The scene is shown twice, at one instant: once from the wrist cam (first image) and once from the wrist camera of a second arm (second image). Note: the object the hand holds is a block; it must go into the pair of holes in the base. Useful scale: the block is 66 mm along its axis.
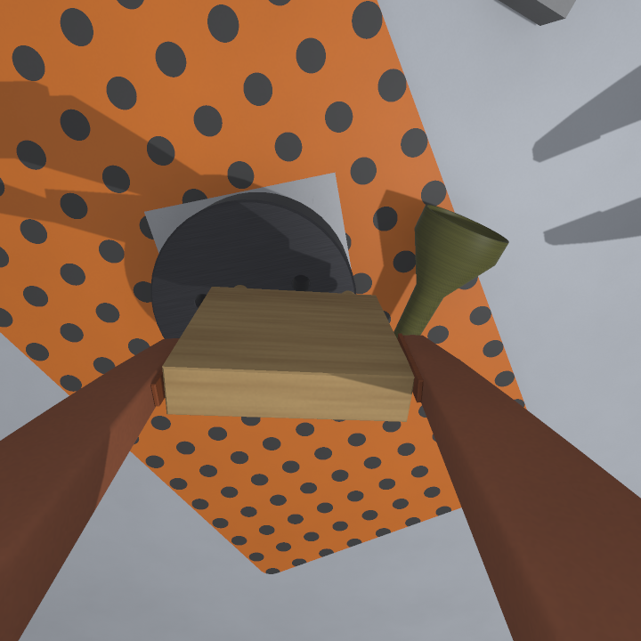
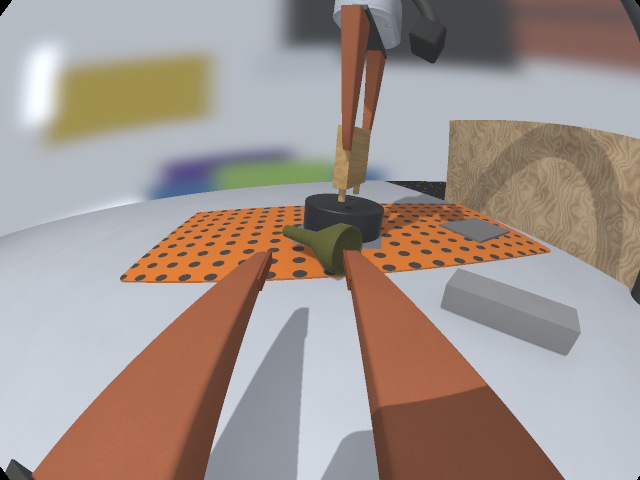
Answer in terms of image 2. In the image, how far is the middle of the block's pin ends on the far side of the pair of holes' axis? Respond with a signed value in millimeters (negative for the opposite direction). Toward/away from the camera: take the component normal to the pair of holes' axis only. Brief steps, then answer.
Image 2: leading end at (349, 197), pair of holes at (350, 203)
Image 1: leading end at (294, 295), pair of holes at (251, 293)
Let g be the gap along the axis, d the offset away from image 2's camera, and s the offset to the right in image 2
s ≈ -2.0 mm
In image 2 it looks 5.3 mm out along the axis: 0.97 g + 0.23 d = 5.3
In image 1 it looks 14.7 mm across the axis (right is positive): -0.78 d - 0.63 s = 14.7
Solving: g = 9.5 mm, d = -17.2 mm
So: -17.2
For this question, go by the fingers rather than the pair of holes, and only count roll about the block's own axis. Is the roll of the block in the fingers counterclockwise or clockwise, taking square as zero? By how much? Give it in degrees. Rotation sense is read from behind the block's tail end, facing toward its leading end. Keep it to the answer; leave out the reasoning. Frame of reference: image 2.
Clockwise, 5°
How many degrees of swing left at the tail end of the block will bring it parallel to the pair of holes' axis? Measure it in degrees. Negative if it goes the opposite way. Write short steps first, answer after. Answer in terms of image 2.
Leading end at (349, 197)
50 mm back along its center line: (354, 144)
If it were straight, that would be at (355, 144)
The difference has a component of 0.9 px left
At about 1.11 px/mm, that's 0.9 / 1.11 = 0.8 mm
Its tail end leans asin(0.8 / 50) = 1° that way, so its leading end points right
So: -1
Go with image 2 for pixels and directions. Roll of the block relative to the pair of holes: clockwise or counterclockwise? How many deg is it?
Clockwise, 15°
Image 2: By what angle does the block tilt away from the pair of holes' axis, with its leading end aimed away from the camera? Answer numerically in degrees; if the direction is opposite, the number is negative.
1
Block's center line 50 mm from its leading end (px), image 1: (291, 361)
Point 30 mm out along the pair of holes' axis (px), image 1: (239, 323)
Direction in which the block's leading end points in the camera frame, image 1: [-0.04, -0.40, 0.92]
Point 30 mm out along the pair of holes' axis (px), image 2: (354, 174)
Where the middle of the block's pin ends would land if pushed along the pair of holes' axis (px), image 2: (347, 207)
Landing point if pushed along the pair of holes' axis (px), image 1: (295, 287)
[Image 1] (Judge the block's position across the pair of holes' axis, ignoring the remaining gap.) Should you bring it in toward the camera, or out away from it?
Out away from it
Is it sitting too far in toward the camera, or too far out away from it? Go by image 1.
Too far in toward the camera
